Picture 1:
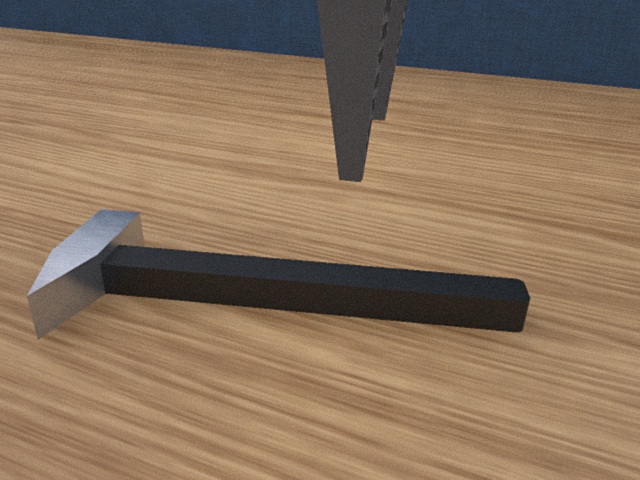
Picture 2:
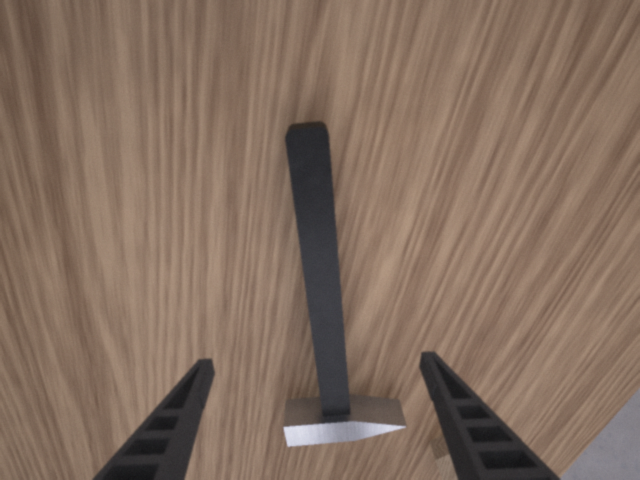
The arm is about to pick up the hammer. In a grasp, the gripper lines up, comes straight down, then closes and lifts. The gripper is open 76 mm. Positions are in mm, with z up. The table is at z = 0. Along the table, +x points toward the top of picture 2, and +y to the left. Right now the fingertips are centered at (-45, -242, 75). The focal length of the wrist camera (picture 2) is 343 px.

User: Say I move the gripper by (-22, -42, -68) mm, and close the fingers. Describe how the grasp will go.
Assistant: A finger hits the hammer on the way in.

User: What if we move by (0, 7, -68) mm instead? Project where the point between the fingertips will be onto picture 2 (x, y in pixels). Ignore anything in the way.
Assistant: (301, 265)

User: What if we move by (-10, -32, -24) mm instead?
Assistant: (388, 335)

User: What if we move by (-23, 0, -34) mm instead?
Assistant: (315, 341)

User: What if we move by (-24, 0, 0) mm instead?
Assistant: (317, 406)

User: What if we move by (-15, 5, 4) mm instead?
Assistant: (304, 399)

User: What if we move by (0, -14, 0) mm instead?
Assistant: (355, 361)

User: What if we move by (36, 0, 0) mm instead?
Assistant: (317, 280)

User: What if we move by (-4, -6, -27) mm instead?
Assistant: (330, 321)
